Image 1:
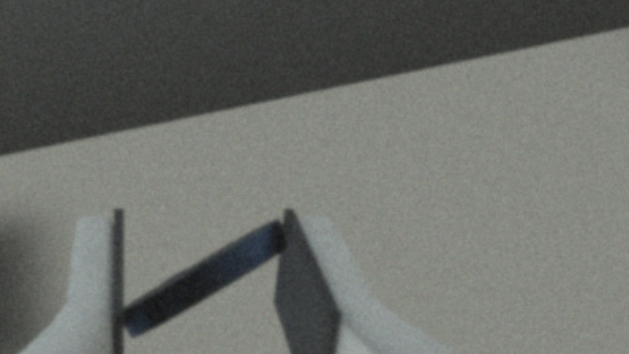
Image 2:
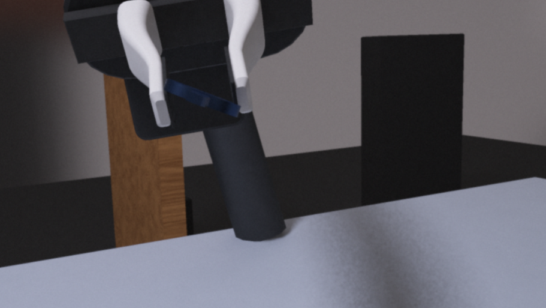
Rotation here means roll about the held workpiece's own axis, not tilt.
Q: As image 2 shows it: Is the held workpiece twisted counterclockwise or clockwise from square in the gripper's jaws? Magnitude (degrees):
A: Clockwise, 30°

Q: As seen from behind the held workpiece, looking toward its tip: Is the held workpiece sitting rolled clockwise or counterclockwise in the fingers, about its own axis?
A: Counterclockwise

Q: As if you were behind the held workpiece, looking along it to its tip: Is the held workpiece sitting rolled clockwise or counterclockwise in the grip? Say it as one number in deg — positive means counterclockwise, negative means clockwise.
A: 30

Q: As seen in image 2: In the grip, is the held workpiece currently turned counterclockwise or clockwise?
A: Clockwise
